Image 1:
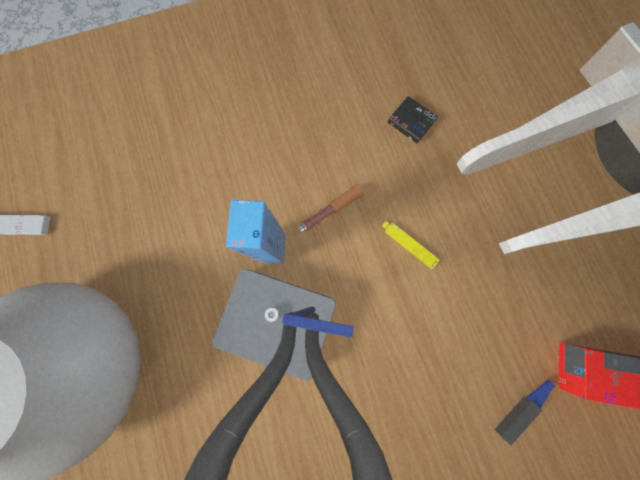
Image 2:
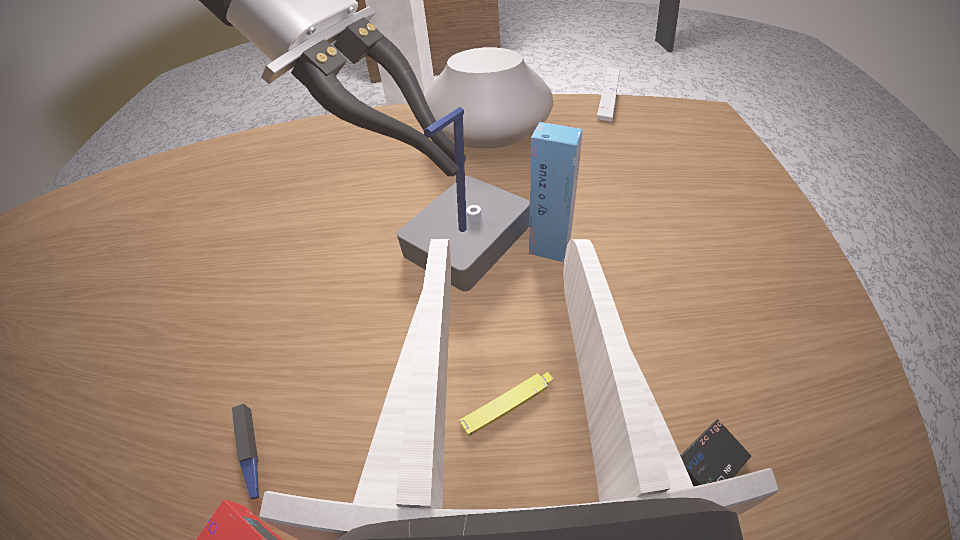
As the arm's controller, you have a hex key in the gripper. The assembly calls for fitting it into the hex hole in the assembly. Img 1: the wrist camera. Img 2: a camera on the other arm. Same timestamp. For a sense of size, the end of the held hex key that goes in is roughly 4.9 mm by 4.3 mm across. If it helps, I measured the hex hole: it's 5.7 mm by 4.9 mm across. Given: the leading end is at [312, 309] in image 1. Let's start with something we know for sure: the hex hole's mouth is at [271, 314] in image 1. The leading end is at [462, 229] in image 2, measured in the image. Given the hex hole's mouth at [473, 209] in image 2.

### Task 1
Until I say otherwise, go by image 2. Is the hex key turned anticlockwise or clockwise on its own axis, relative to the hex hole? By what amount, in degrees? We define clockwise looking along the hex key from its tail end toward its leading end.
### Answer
Hard to tell from this view: somewhere between 4.0° anticlockwise and 38.0° anticlockwise. I'd look again from closer, or from another side.
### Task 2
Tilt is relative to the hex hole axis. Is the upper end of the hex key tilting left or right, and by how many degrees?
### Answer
Right, 4.0 degrees
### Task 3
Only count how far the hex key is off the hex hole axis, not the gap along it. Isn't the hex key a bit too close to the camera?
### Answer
Yes
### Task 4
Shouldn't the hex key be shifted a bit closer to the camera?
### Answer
No
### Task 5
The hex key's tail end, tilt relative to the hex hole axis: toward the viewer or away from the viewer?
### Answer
Away
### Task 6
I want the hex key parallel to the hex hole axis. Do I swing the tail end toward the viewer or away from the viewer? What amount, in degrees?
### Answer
Toward, 4.6°
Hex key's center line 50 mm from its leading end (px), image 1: [300, 315]
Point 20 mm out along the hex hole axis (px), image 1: [266, 317]
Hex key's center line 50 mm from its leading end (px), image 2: [459, 157]
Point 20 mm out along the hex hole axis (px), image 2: [471, 186]
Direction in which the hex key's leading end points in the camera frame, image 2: [0.01, 0.71, 0.70]
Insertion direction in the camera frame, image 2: [0.07, 0.65, 0.76]
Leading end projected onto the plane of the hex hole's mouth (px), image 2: [464, 241]
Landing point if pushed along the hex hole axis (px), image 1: [312, 308]
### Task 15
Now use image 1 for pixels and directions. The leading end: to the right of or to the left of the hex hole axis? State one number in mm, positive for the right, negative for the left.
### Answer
30.2
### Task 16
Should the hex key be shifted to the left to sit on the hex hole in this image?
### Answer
Yes
